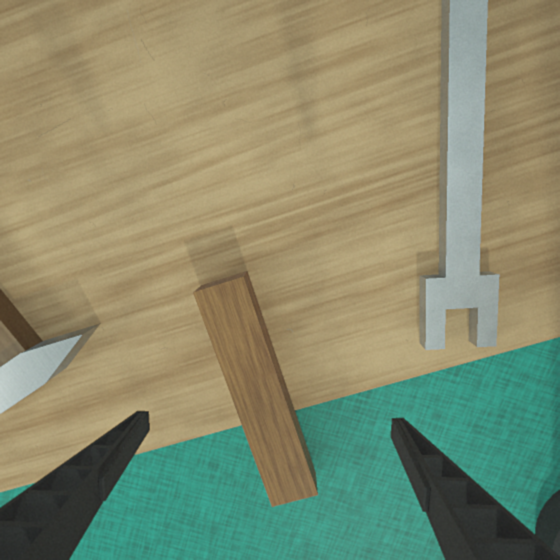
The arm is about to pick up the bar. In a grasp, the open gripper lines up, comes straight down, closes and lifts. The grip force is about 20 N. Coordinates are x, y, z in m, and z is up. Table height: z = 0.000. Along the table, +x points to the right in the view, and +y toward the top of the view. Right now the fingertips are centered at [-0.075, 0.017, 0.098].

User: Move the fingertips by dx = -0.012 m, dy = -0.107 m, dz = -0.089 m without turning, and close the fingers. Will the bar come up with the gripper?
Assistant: No.
